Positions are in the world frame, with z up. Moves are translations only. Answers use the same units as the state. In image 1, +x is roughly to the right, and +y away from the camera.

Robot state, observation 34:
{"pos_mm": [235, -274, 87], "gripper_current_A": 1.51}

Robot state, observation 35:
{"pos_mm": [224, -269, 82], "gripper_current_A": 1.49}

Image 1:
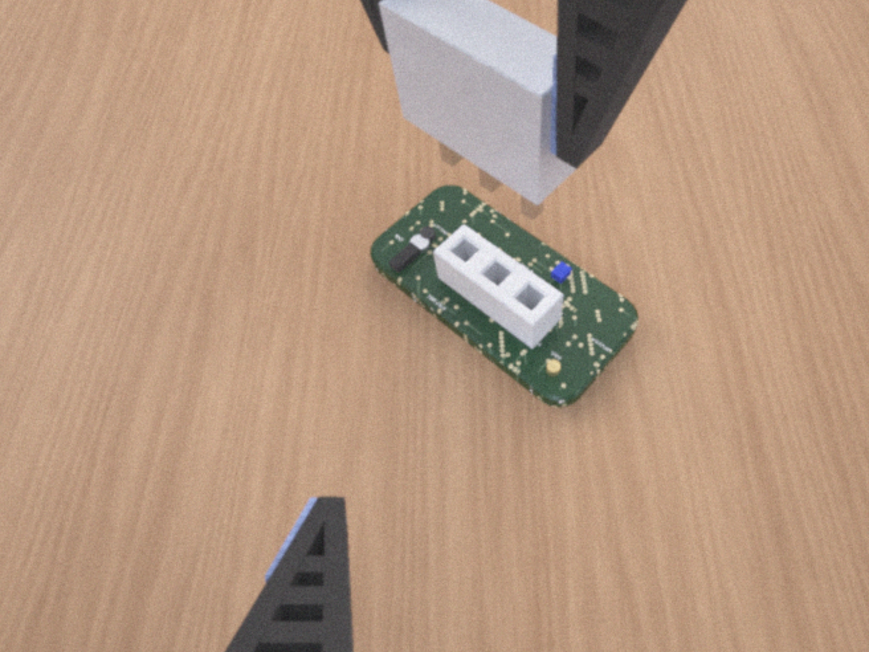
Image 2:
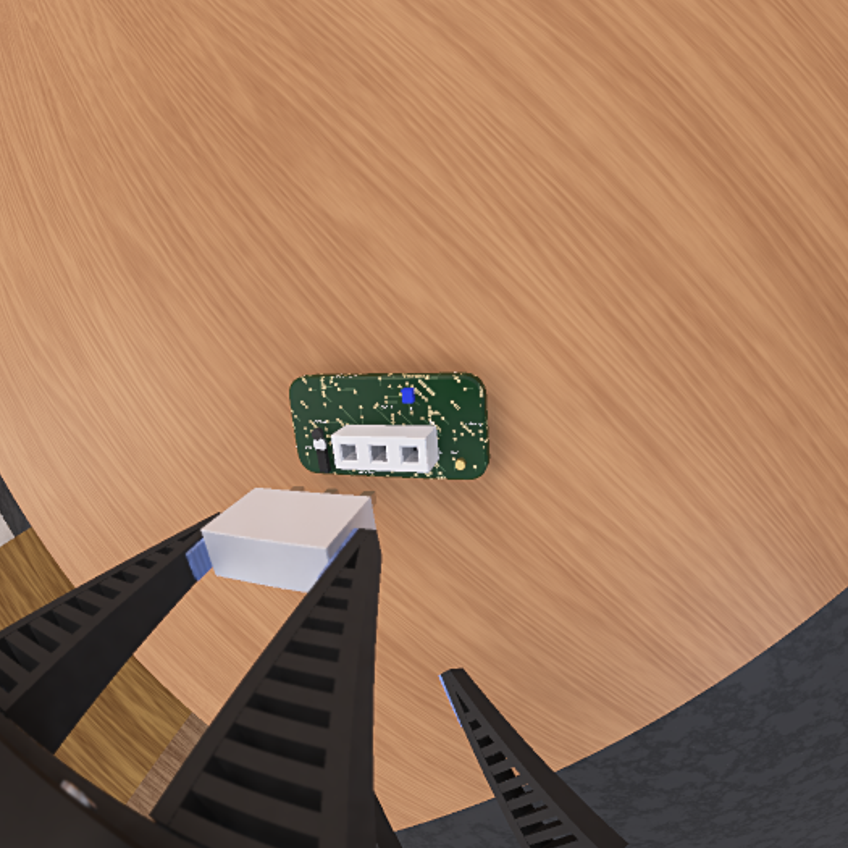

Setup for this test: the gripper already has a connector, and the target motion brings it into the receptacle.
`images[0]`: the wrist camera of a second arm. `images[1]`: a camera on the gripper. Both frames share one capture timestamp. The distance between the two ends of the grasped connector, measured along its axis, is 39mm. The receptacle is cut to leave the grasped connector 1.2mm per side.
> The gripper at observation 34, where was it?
[235, -274, 87]
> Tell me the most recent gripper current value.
1.49 A
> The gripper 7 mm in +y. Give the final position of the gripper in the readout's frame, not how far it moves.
[224, -262, 82]
